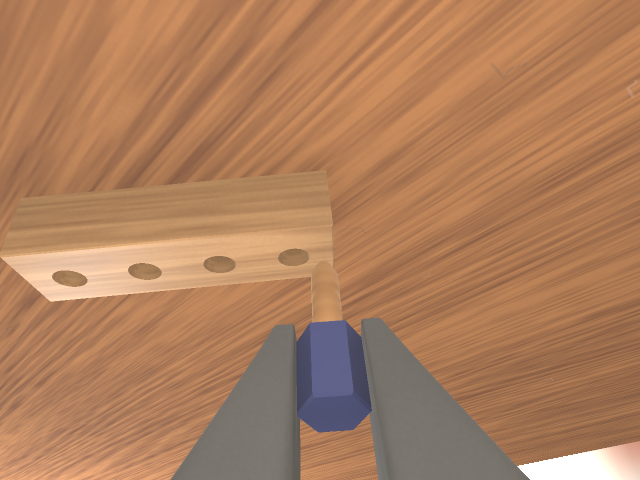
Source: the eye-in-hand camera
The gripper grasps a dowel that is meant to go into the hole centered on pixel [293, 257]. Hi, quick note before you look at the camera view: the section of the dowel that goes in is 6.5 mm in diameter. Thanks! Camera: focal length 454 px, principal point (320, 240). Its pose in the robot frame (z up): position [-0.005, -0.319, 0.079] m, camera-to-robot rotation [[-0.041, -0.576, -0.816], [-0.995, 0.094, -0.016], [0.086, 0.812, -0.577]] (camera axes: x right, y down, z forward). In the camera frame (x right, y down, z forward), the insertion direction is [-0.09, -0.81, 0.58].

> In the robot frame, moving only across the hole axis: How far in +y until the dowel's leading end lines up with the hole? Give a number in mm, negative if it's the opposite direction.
7.0
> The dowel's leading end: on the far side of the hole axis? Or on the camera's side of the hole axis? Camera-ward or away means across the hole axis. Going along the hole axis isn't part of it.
Far side
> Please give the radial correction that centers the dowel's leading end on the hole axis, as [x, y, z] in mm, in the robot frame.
[1.5, 7.0, 0.0]
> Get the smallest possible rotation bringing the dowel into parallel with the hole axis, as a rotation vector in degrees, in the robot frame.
[2, -17, 0]
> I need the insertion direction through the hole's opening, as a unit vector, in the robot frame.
[0.00, 0.00, -1.00]
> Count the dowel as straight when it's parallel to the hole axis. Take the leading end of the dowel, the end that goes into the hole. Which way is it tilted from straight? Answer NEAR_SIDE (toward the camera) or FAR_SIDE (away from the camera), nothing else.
FAR_SIDE
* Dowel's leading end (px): (323, 266)
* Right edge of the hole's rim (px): (309, 256)
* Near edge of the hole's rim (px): (292, 248)
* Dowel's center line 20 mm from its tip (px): (328, 328)
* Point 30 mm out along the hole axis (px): (301, 378)
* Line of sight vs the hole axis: 57°
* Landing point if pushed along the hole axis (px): (322, 258)
